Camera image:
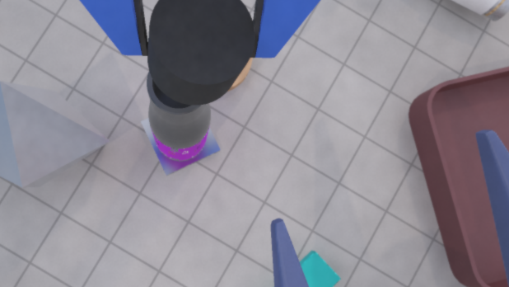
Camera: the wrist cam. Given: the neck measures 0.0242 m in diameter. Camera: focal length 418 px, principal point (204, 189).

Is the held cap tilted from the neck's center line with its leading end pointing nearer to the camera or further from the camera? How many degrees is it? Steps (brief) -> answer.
If it were straight, the held cap would be seen about 22° from end-on
It's seen about 23° from end-on
Its back end leans 23 - 22 = 1° further from the camera, so its leading end points nearer to the camera
Answer: 1 deg nearer
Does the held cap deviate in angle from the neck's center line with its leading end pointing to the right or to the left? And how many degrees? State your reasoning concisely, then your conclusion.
Leading end at (193, 60)
10 mm back along its center line: (198, 47)
If it were straight, that would be at (194, 46)
The difference has a component of 4.0 px to the right
At about 3.53 px/mm, that's 4.0 / 3.53 = 1.1 mm
Its back end leans asin(1.1 / 10) = 6° that way, so its leading end points to the left
Answer: 6 deg left
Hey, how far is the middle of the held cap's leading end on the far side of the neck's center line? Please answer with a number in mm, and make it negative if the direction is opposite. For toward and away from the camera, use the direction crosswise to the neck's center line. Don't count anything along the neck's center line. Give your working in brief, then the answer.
Leading end at (193, 60), neck at (178, 82)
Gap along the axis ≈ 29.9 mm
Pushed straight on, it lands at (191, 91)
Its miss has a component of 8.4 px nearer to the camera
Scale that way ≈ 2.59 px/mm
Offset = 8.4 / 2.59 = 3.2 mm
Answer: -3.2
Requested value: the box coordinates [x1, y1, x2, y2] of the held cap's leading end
[147, 16, 237, 105]
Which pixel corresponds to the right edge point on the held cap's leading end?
(237, 63)
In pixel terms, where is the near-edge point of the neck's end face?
(178, 112)
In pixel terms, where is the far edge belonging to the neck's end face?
(178, 53)
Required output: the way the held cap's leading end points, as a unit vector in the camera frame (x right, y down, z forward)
[-0.16, 0.08, 0.98]
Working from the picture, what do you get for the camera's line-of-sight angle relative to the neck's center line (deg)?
19
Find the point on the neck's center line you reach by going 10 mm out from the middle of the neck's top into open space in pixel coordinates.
(178, 73)
